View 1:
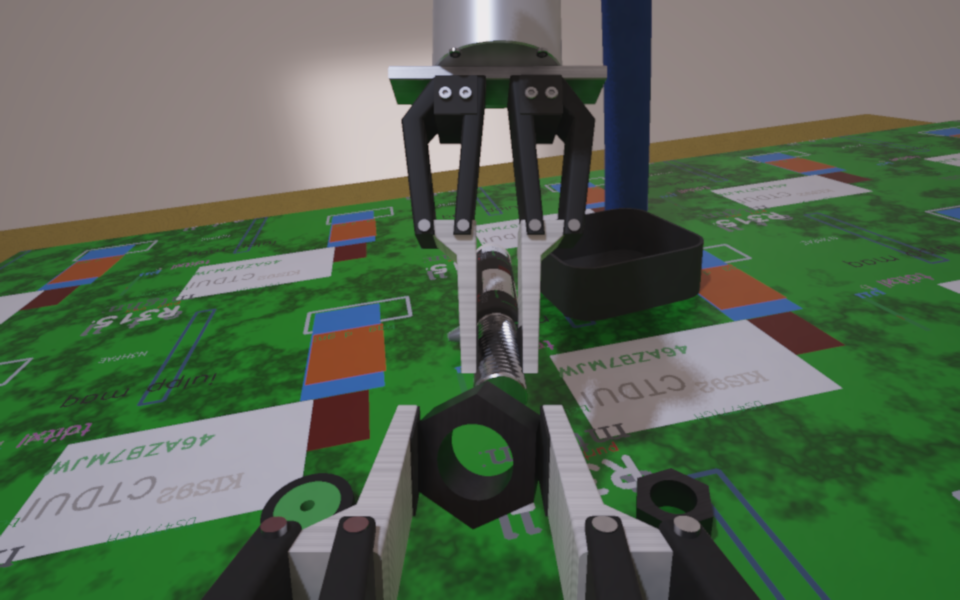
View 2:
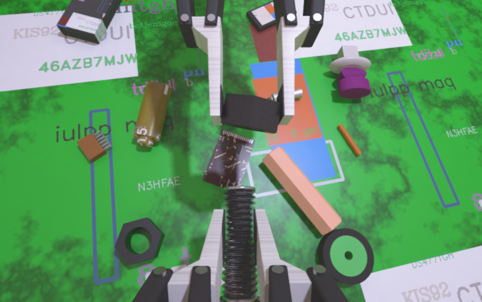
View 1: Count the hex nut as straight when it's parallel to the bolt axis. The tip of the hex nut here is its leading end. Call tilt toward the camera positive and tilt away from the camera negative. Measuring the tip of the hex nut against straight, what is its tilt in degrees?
-17°
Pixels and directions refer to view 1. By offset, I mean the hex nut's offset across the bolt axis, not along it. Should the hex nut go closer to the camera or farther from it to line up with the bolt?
Farther
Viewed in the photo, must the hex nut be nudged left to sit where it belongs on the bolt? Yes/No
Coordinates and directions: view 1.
No
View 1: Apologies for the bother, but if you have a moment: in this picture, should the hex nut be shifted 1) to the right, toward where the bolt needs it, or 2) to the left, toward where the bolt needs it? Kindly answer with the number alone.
1
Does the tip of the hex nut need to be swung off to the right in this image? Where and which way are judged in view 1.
No.
